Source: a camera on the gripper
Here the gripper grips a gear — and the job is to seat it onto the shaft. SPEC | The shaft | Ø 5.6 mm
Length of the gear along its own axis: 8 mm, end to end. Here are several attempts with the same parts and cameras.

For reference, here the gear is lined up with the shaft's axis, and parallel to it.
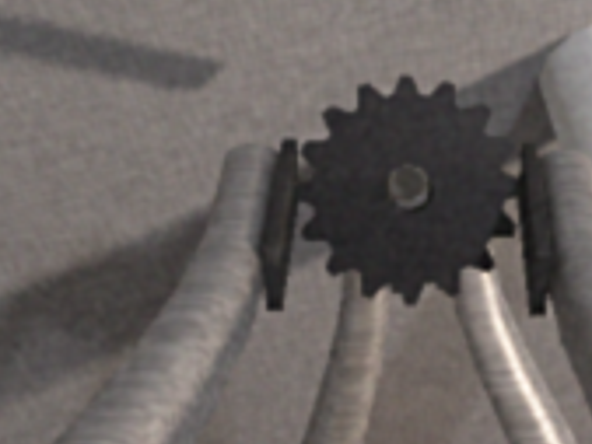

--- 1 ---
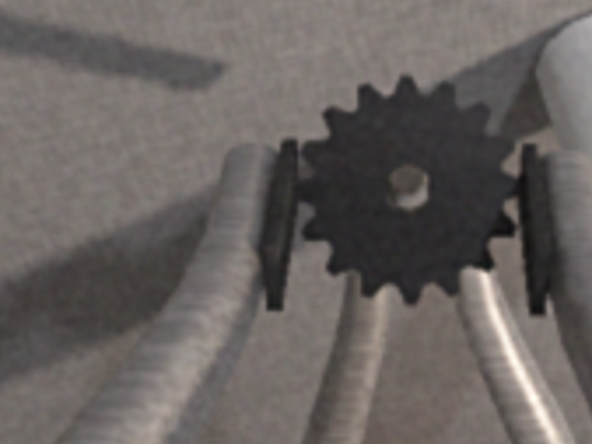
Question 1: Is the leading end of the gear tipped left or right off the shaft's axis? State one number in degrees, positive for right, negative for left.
-0.2
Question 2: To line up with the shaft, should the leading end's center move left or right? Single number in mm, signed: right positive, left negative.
+0.1
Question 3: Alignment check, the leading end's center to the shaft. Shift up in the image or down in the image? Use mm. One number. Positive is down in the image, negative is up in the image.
+0.2
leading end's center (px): (408, 184)
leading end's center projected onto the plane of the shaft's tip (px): (408, 177)

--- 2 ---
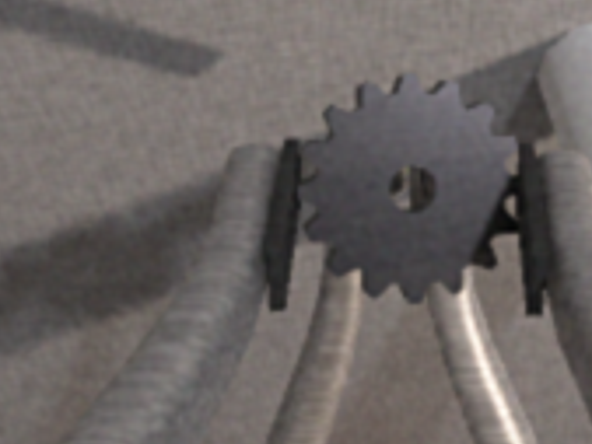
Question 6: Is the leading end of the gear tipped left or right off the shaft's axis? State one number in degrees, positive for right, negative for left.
-8.3
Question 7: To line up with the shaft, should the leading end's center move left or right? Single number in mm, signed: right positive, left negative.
-2.3
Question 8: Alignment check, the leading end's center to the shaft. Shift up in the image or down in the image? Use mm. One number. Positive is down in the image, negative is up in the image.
+0.2
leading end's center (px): (405, 184)
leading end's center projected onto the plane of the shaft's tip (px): (405, 179)

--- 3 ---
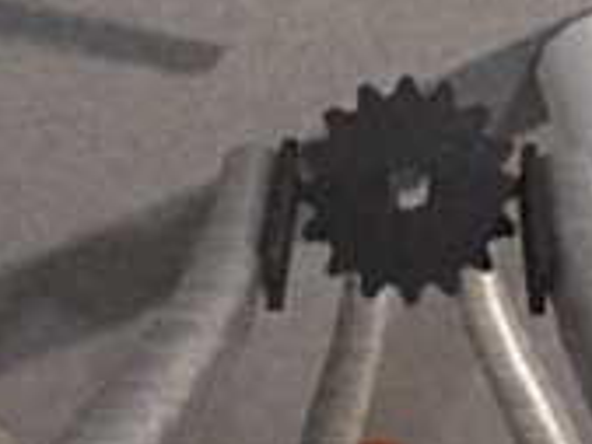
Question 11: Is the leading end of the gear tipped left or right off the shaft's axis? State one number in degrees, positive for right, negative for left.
+0.2
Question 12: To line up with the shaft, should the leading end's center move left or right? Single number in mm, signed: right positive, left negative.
0.0
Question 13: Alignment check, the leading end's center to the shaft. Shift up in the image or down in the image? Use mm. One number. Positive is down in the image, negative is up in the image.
-0.4
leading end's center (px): (408, 184)
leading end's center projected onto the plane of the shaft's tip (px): (408, 178)

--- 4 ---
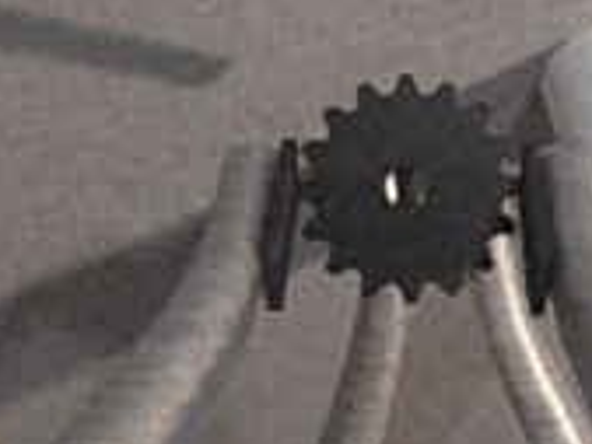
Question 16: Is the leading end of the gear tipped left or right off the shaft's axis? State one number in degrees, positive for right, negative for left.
-0.1
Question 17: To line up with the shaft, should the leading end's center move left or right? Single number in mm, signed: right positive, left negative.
+3.5
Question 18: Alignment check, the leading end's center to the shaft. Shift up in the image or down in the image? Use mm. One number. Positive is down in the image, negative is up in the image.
-0.7
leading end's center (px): (408, 185)
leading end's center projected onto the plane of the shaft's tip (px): (408, 184)

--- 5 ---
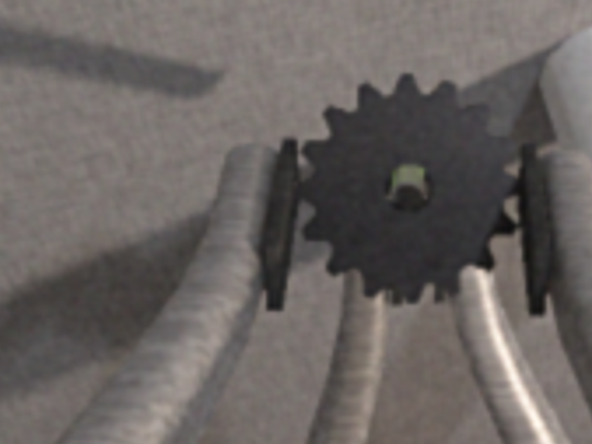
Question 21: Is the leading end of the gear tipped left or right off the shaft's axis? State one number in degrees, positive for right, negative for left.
-2.0
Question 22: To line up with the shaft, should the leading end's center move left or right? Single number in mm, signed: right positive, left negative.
+0.1
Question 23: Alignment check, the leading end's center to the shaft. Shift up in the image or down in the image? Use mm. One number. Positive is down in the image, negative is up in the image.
+2.7
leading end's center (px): (407, 184)
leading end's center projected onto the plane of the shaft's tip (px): (407, 182)

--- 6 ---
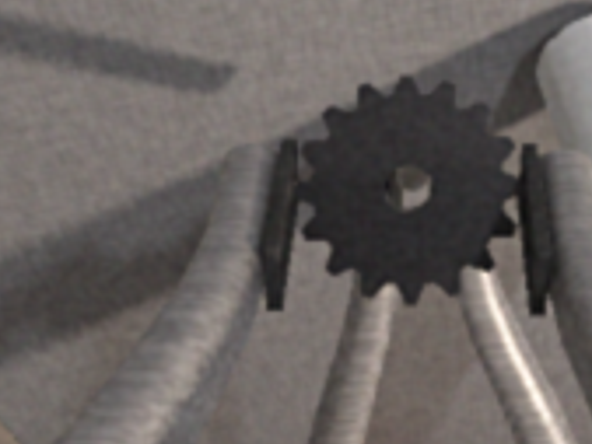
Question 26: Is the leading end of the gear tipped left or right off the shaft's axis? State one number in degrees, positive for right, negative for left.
+0.1
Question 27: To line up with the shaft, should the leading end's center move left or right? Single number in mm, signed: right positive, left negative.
+0.8
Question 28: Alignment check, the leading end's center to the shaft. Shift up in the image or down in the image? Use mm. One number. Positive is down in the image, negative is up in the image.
+1.0
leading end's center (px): (408, 184)
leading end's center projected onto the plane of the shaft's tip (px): (408, 169)

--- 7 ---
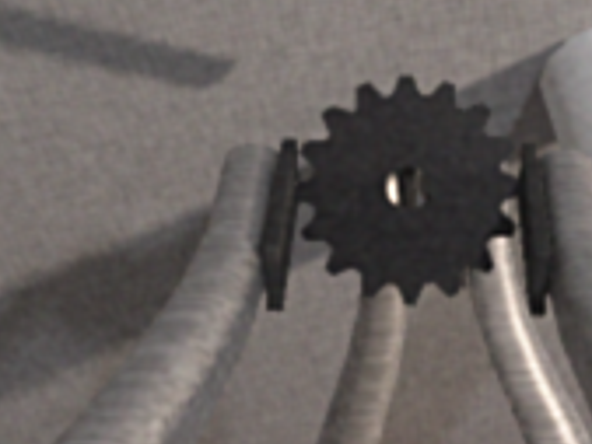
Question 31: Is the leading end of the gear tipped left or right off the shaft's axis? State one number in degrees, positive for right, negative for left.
+1.7
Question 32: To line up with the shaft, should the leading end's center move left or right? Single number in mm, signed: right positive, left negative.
+3.6
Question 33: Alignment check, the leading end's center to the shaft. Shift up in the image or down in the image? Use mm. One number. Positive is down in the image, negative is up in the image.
-0.2
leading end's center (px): (409, 184)
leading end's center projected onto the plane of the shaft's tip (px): (409, 183)
